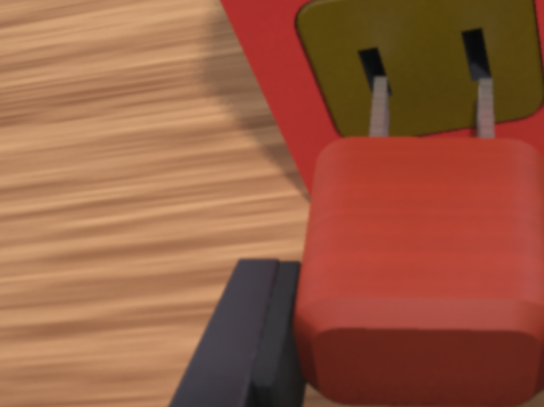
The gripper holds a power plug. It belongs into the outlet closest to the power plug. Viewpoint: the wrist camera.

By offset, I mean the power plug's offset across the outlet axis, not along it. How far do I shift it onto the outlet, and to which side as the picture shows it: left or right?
1.0 mm to the left
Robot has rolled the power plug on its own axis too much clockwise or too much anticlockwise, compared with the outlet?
clockwise
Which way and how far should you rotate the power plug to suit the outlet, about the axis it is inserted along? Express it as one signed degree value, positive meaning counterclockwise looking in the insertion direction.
+12°
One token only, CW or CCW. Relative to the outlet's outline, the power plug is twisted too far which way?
CW
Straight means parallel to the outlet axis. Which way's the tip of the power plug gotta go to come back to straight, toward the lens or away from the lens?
Toward
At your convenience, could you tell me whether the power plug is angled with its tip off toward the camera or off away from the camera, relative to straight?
Away
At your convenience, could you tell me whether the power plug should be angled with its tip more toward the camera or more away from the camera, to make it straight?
Toward
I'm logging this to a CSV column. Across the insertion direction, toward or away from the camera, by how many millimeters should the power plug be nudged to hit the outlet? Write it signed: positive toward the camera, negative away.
3.3
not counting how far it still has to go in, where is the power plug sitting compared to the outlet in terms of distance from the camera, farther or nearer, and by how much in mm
farther, 3.3 mm
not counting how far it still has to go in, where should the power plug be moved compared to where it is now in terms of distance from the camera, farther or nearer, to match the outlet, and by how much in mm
nearer, 3.3 mm
